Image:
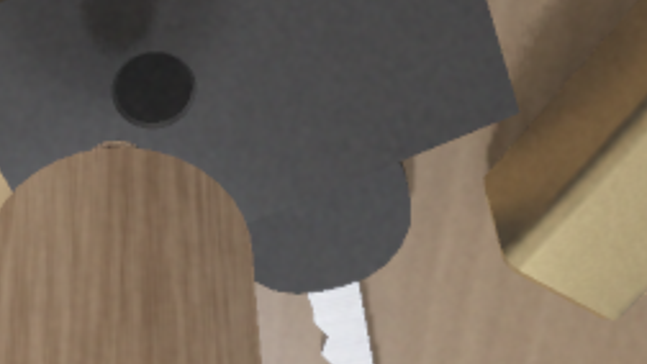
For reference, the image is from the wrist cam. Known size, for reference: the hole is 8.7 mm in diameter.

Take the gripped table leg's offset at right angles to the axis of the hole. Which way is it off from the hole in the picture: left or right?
Left

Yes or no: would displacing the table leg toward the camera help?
Yes

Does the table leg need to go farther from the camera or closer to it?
Closer to the camera, by 3.4 mm.
